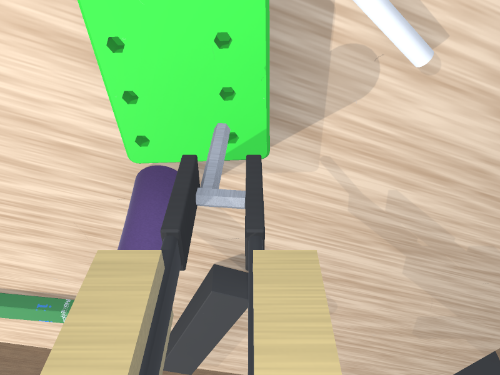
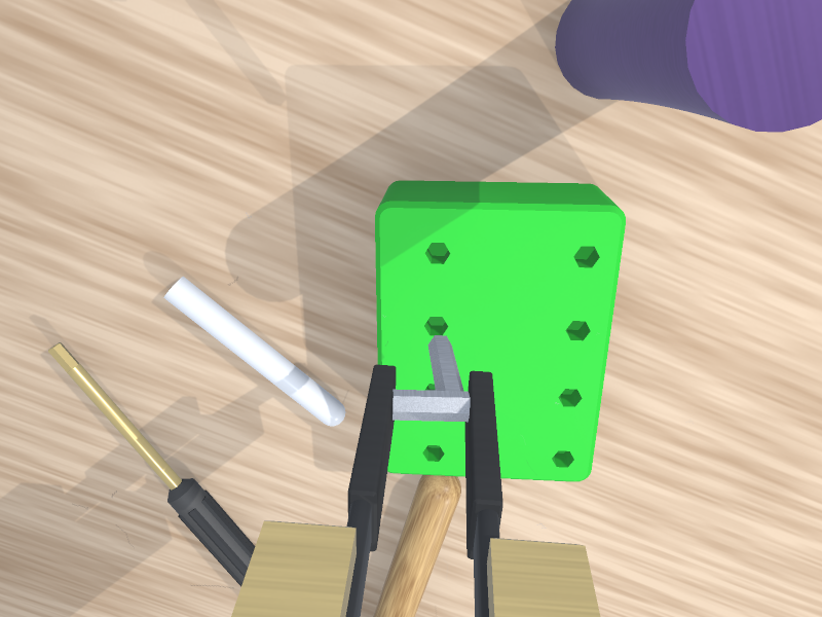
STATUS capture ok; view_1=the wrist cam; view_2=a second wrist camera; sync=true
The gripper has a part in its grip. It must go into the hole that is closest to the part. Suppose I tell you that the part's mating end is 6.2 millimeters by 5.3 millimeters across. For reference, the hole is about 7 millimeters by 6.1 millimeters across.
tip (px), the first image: x=222, y=128
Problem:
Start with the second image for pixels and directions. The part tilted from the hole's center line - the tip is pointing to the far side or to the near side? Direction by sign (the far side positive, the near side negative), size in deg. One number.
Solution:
+5.3
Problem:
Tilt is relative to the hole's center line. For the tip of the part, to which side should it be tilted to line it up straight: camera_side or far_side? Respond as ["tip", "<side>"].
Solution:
["tip", "camera_side"]
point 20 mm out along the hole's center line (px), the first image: x=225, y=120
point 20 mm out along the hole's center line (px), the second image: x=433, y=357
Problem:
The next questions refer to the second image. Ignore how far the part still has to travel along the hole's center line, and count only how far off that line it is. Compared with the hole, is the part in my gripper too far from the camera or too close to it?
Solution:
It's too close to the camera.
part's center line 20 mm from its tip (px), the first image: x=214, y=164
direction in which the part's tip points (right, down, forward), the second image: [-0.03, -0.30, 0.95]
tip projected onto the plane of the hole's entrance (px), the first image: x=224, y=102
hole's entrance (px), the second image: x=436, y=326
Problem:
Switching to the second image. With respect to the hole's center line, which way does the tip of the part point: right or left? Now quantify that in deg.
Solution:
left, 5.6°
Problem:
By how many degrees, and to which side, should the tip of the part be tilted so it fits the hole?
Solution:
5.6° to the right
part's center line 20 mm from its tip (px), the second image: x=446, y=376
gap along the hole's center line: 1.98 cm
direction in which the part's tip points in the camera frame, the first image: [0.09, -0.73, 0.67]
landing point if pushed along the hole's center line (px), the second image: x=441, y=314
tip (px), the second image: x=439, y=344
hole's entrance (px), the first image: x=227, y=93
